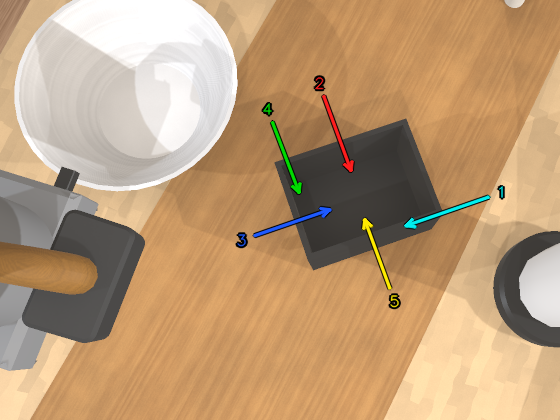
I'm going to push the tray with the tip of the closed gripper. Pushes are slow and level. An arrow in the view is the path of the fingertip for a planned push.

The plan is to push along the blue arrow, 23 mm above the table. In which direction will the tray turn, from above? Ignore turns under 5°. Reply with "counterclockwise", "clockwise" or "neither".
neither
